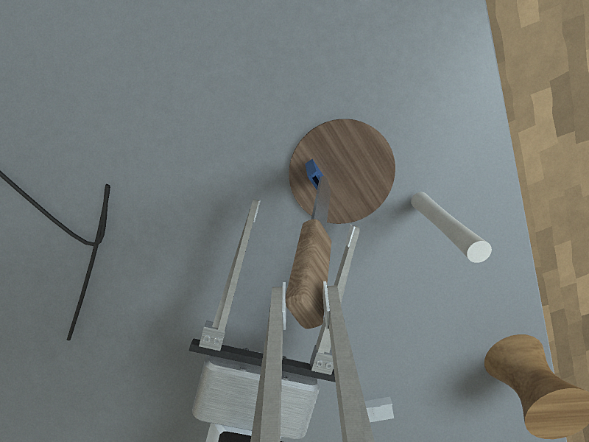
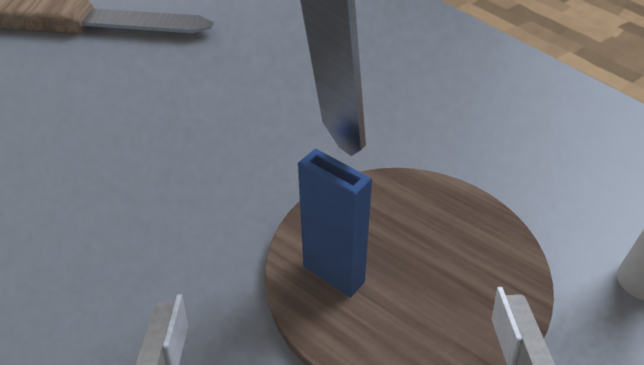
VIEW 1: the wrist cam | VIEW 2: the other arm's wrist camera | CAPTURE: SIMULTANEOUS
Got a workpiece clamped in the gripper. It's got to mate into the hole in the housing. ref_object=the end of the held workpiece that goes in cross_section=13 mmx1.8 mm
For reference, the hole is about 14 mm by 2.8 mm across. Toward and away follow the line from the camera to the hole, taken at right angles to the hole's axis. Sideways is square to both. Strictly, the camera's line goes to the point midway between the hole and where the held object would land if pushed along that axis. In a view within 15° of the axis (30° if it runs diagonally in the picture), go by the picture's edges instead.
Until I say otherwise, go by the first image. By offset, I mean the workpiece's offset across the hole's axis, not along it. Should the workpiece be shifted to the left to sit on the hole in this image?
Yes
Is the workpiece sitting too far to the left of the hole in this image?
No
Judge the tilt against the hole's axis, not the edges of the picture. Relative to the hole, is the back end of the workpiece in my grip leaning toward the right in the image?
No
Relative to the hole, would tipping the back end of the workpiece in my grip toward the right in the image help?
Yes
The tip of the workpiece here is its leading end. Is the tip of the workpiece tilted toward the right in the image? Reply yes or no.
yes
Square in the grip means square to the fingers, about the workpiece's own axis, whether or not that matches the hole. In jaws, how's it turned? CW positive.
-28.6°
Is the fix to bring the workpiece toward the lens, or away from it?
Away from the lens, 2.6 mm.
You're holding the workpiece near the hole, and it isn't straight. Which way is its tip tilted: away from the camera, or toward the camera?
toward
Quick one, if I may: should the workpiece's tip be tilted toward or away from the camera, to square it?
Away
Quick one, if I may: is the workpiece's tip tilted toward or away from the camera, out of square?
Toward
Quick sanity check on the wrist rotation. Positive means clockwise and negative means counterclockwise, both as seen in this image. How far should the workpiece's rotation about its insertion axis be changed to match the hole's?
-5.6°
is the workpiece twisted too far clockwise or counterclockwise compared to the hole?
clockwise
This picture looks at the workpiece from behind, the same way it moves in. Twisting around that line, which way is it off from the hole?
Clockwise.
